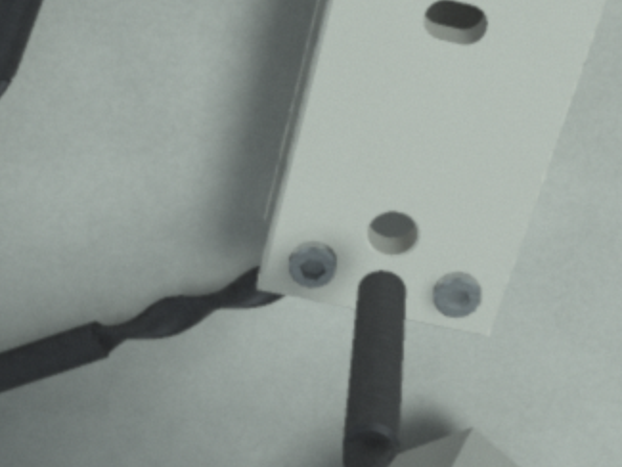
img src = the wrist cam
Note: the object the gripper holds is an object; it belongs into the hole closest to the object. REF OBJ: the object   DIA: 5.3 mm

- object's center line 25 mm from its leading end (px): (371, 431)
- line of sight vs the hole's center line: 30°
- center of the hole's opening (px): (392, 234)
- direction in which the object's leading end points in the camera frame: [0.05, -0.51, 0.86]
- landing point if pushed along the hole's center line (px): (380, 230)
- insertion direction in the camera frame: [0.00, -0.52, 0.86]
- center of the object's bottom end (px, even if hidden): (382, 288)

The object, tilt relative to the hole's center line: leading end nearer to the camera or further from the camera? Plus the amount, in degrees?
0°
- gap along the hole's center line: 12.3 mm
